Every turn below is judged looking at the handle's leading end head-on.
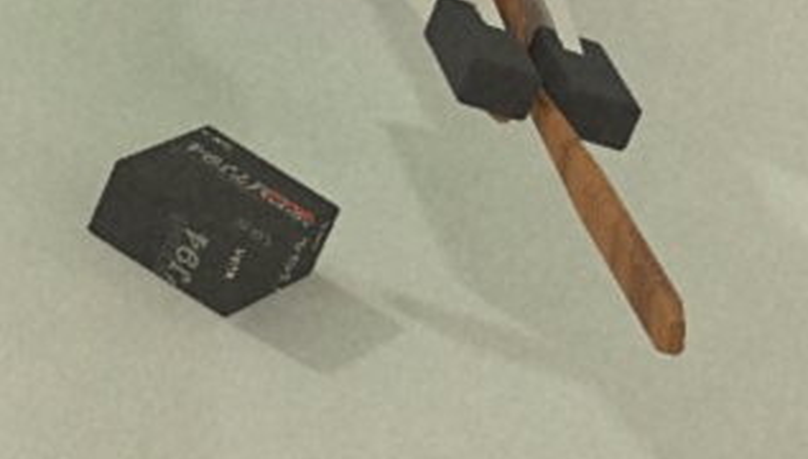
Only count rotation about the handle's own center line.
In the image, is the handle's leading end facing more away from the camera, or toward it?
Toward
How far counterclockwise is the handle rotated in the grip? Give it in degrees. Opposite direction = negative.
20
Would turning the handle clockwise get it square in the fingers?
Yes
